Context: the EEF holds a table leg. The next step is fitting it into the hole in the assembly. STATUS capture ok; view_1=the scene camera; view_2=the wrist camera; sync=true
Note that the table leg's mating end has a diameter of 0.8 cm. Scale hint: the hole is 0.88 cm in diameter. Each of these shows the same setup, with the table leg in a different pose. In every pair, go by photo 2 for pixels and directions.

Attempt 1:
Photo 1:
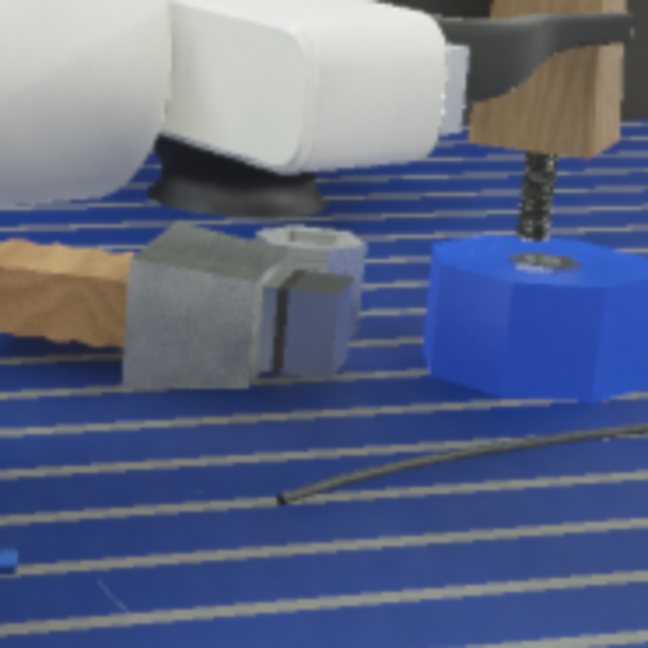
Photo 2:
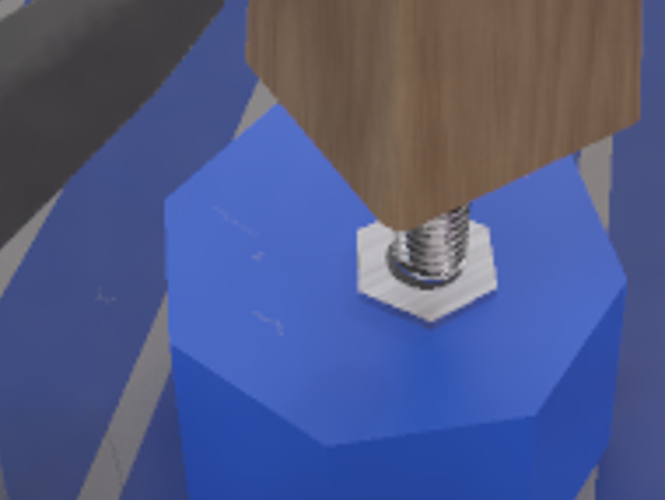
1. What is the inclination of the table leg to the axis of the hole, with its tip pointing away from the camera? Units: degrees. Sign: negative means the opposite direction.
0

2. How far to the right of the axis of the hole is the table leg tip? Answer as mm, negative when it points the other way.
0.6

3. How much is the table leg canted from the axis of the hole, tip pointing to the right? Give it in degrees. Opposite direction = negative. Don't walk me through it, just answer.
-1

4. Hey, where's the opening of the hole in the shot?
(425, 258)

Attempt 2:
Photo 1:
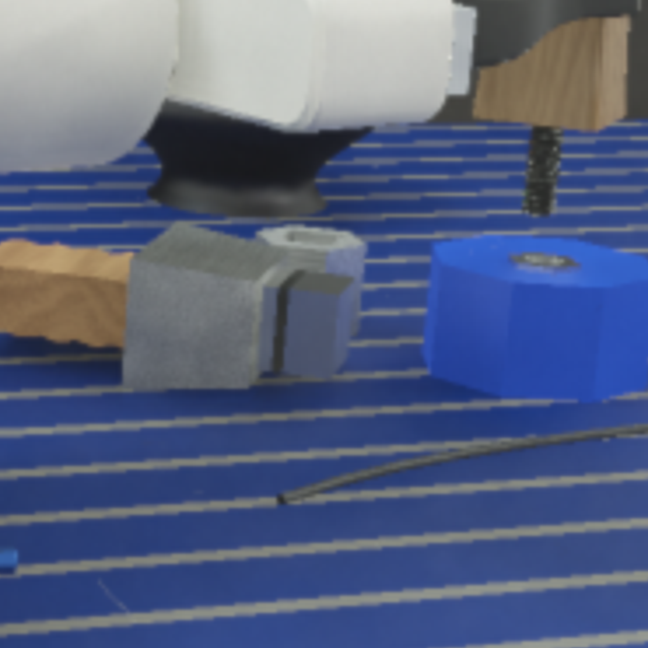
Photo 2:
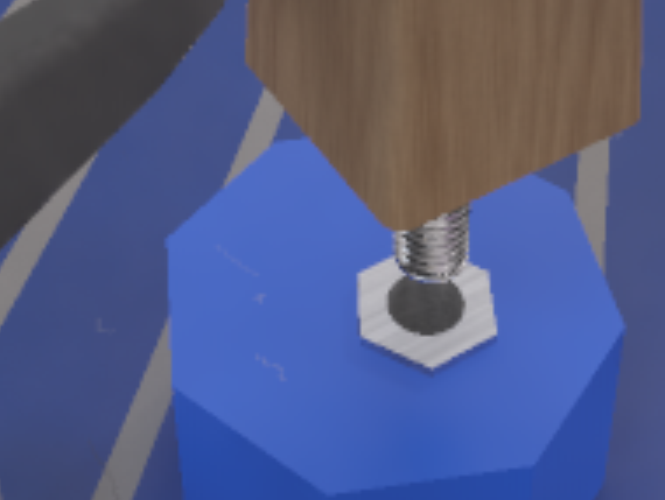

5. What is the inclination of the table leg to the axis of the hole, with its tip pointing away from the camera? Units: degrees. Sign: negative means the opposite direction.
0

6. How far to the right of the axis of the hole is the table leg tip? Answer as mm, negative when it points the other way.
0.4

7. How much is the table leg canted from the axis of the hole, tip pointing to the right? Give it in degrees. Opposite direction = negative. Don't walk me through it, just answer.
0

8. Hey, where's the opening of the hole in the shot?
(425, 302)

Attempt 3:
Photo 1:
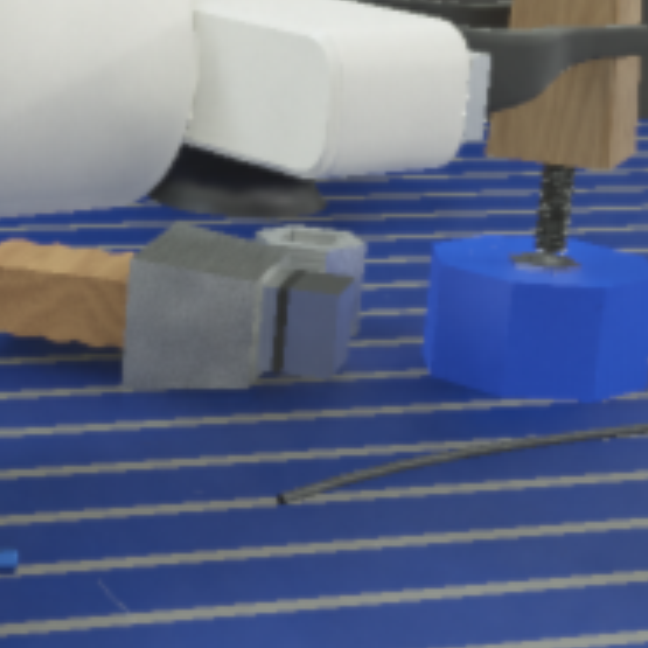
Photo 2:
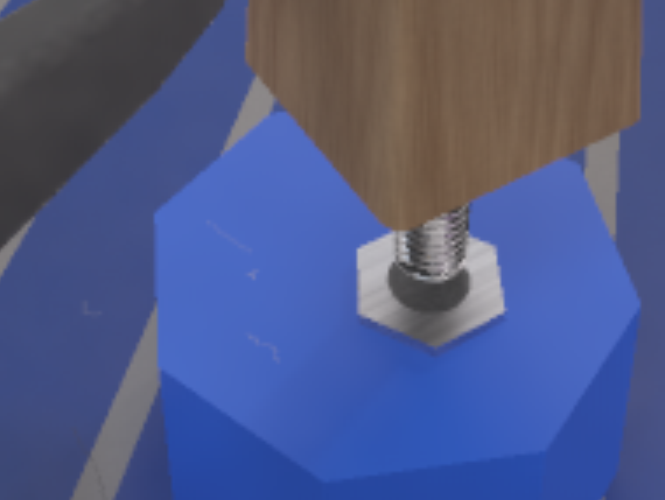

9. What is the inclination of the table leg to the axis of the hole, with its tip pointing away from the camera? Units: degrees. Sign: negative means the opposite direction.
0

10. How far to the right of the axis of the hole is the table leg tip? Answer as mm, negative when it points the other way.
0.1

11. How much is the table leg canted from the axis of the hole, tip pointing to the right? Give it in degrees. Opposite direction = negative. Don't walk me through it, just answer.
0

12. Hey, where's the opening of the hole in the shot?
(429, 279)

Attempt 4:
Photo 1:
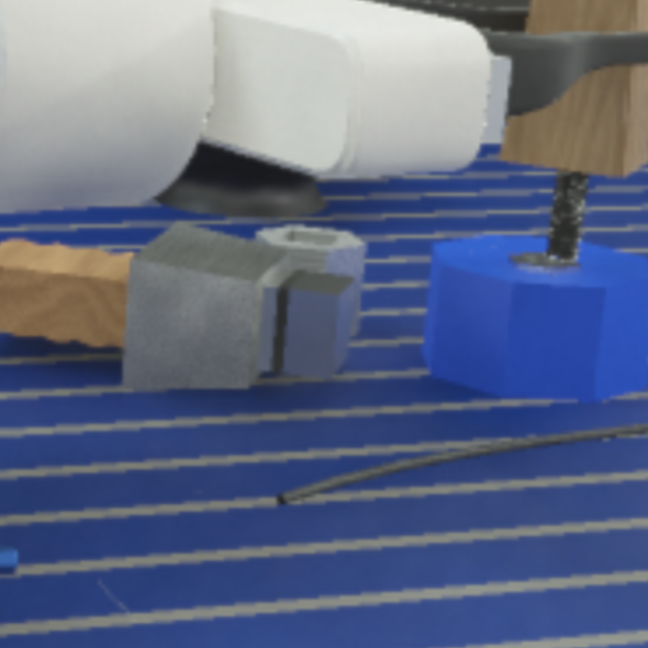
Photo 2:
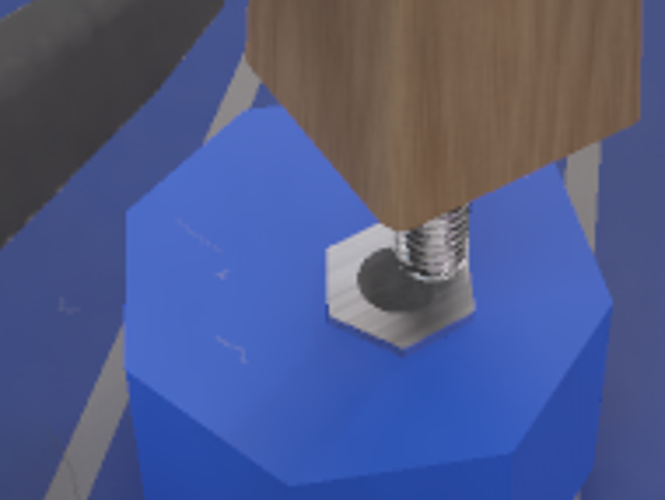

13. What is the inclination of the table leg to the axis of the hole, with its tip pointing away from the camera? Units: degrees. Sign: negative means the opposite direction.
-1

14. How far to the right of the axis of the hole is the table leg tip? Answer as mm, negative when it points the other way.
3.3

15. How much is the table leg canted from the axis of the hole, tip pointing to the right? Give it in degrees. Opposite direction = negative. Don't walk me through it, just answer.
-1

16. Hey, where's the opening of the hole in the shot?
(399, 278)
